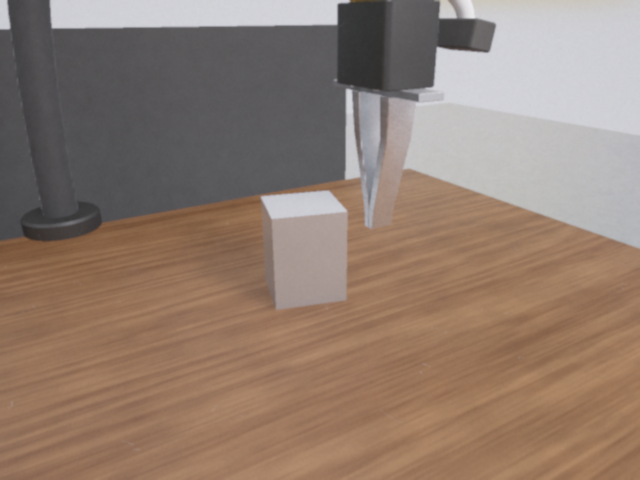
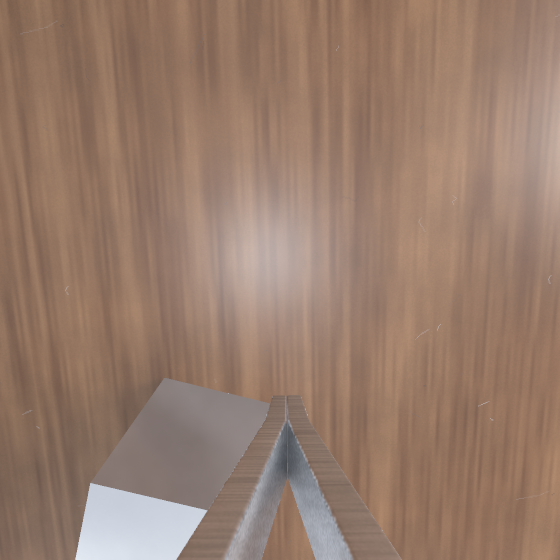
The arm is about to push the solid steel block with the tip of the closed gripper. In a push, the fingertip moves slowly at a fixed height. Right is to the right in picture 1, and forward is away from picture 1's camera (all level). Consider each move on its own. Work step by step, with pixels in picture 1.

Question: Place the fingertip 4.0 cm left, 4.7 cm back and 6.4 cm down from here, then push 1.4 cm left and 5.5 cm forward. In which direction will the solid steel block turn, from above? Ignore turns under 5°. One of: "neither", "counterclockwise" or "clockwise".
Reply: Center of mass: (303, 248)
Path: (333, 316) to (317, 285)
Looking along the push, its line passes 1.1 cm right of the center of mass.
Pushing on the right turns it counterclockwise.
Answer: counterclockwise

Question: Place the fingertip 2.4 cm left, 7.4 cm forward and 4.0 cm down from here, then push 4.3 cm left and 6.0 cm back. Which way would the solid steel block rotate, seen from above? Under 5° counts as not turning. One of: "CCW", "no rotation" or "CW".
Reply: Center of mass: (303, 248)
Path: (346, 235) to (303, 260)
The line of the push goes through the center of mass.
The fingertip meets that side 30° from head-on, so it slides along it, and the force ends up right of the center of mass.
That turns it counterclockwise.
Answer: CCW
